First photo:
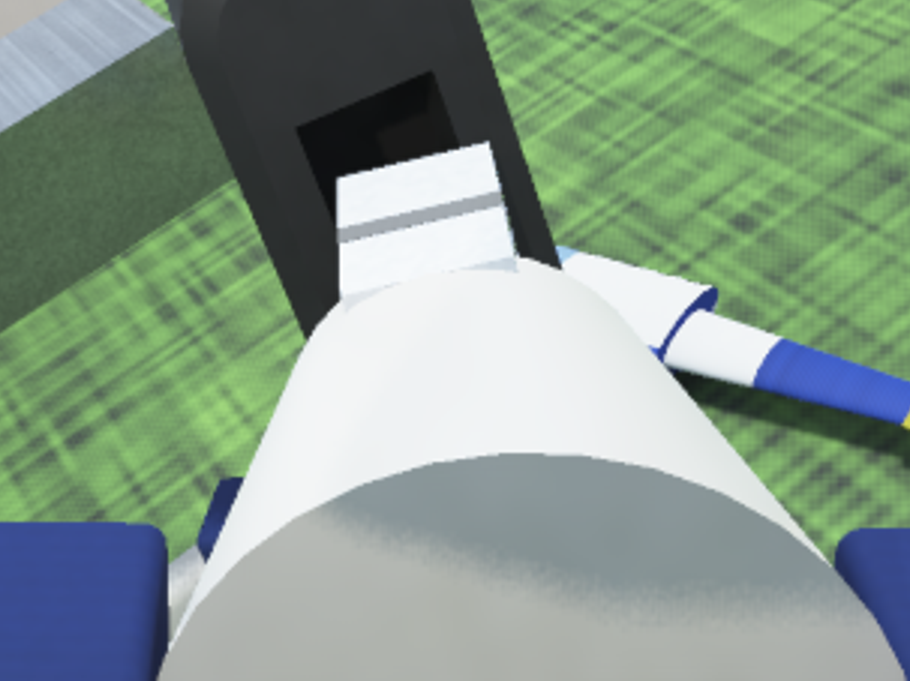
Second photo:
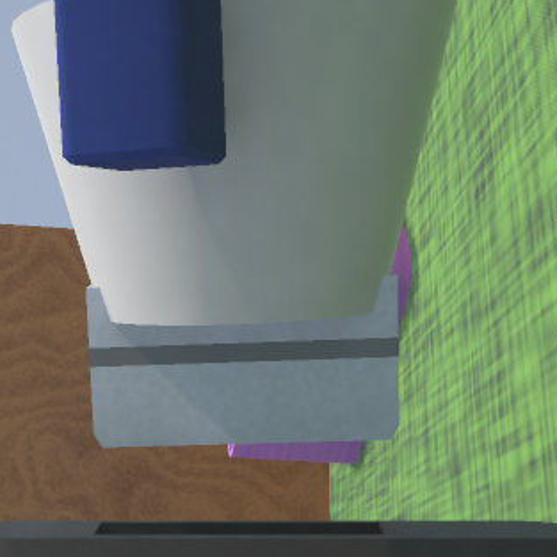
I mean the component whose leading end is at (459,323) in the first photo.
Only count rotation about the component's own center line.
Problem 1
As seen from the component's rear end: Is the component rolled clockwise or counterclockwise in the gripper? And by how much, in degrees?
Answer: 16° counterclockwise
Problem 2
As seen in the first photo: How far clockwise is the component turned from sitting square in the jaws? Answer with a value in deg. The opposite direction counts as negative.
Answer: -16
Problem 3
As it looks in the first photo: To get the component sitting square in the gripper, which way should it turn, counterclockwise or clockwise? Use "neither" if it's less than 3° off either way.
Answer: Clockwise
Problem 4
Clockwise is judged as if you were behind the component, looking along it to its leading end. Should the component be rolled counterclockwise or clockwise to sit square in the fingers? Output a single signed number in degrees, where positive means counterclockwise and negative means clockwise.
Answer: -16
